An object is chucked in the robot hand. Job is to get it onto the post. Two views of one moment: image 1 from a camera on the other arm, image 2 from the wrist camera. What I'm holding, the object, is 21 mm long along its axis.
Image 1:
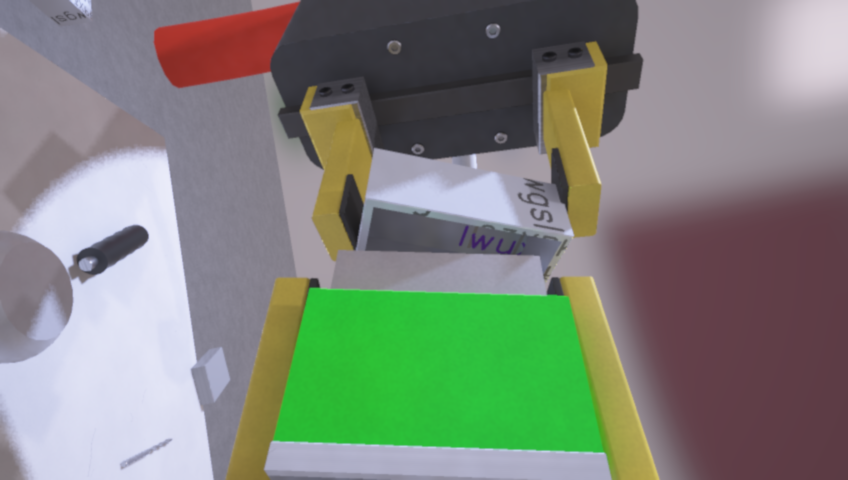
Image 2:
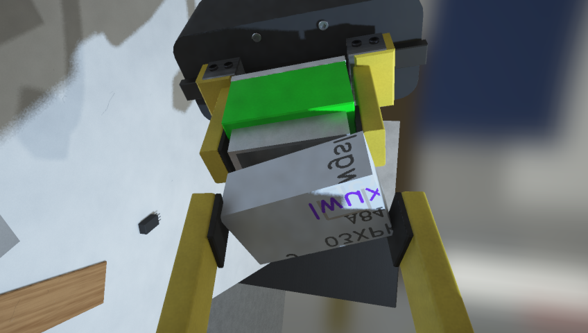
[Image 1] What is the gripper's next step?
Swing the object's back end 3.2° closer to the camera, pivoting on its leading end. Turn it 11.7° clockwise, as seen from its back end. Shift the object 4.9 mm left and 0.8 mm farther from the camera. Then push it straight on.
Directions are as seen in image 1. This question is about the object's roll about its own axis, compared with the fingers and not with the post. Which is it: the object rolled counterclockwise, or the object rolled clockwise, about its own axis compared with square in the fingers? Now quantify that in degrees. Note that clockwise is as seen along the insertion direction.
Counterclockwise, 22.6°
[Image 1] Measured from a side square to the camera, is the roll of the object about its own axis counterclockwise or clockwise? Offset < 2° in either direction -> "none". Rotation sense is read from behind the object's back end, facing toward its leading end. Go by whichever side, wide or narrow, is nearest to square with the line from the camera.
Counterclockwise
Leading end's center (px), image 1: (455, 262)
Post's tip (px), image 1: (436, 287)
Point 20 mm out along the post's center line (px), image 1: (437, 230)
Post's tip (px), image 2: (293, 167)
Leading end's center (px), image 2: (307, 181)
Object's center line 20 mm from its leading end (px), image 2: (308, 223)
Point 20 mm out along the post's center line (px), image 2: (294, 207)
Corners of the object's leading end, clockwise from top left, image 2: (227, 172), (362, 130), (383, 189), (264, 221)
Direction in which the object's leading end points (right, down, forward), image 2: [0.02, -0.68, 0.73]
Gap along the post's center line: 7.7 mm
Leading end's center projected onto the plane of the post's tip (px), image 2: (306, 167)
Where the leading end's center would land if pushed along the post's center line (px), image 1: (456, 285)
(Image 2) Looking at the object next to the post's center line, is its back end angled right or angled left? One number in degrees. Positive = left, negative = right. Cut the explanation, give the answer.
0.7
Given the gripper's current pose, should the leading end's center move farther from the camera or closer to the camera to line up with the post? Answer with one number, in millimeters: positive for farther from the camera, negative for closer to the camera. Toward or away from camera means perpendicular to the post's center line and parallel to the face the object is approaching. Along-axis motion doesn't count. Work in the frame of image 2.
-0.2
